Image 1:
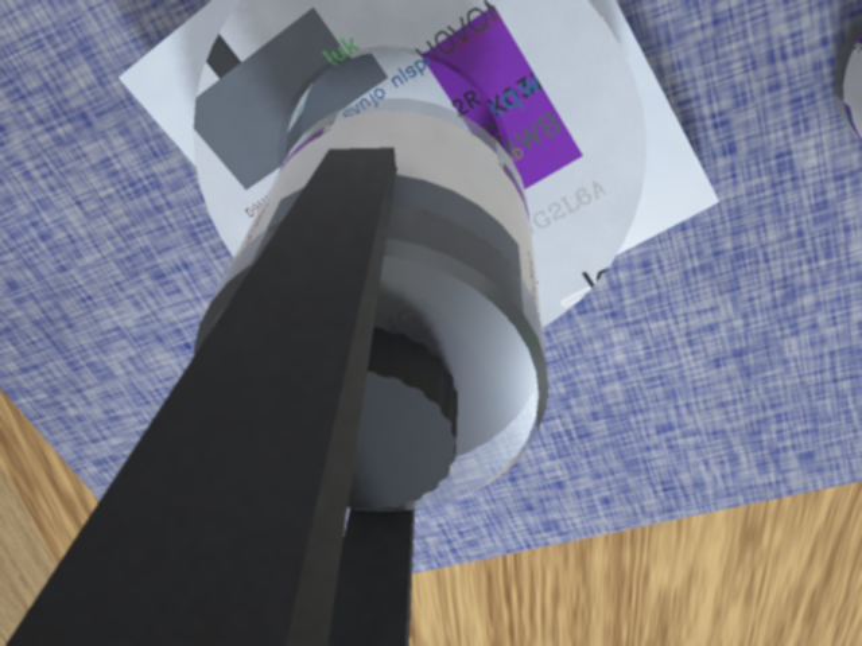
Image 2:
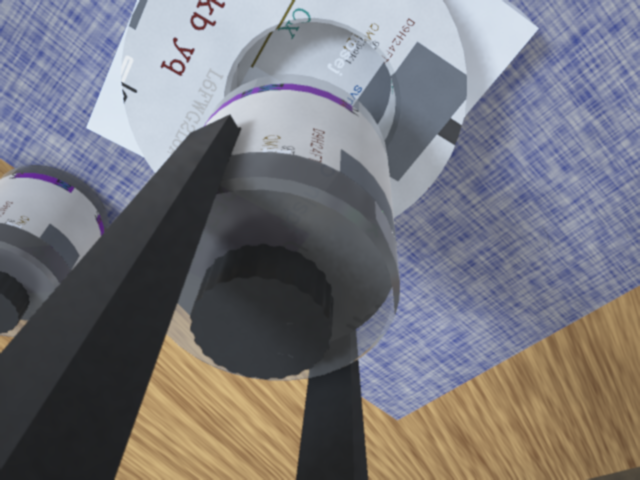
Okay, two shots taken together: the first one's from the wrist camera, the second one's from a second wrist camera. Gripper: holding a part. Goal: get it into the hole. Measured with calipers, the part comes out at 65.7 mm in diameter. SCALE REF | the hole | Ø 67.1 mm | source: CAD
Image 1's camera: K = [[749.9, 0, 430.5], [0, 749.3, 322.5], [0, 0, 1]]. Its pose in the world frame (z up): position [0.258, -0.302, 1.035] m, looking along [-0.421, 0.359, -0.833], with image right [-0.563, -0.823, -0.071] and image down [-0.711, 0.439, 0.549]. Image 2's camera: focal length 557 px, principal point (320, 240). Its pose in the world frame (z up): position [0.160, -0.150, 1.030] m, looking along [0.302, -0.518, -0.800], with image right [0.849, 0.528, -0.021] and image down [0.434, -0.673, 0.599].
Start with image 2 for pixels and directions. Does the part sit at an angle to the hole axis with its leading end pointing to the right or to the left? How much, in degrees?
2° right
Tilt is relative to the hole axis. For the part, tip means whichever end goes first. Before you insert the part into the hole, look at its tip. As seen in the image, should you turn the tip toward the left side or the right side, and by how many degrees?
The left side, 2 degrees
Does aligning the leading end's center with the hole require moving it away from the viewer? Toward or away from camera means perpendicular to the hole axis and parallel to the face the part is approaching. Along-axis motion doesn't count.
No
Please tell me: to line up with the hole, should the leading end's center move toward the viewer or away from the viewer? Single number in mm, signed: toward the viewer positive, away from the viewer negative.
4.1
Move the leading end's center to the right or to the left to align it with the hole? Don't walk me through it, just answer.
Right
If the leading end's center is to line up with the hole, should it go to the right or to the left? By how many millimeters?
5.0 mm right
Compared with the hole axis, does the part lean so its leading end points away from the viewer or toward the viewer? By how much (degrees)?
1° away
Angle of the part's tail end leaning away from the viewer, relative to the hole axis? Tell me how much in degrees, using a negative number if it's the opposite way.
-1
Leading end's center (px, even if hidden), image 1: (401, 220)
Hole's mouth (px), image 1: (393, 166)
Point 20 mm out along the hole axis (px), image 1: (385, 193)
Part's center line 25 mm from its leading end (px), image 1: (392, 270)
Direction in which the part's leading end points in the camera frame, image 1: [0.05, -0.58, 0.81]
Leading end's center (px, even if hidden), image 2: (293, 164)
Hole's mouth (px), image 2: (312, 109)
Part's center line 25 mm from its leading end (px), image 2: (285, 201)
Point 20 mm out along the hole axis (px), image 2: (310, 131)
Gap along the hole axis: 39.0 mm
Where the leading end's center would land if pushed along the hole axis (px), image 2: (298, 117)
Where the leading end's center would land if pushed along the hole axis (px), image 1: (414, 164)
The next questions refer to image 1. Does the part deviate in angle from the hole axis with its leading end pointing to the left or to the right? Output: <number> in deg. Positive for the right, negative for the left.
-2
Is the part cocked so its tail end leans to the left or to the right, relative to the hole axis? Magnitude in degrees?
2° right
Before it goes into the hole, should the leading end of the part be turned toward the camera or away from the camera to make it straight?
away
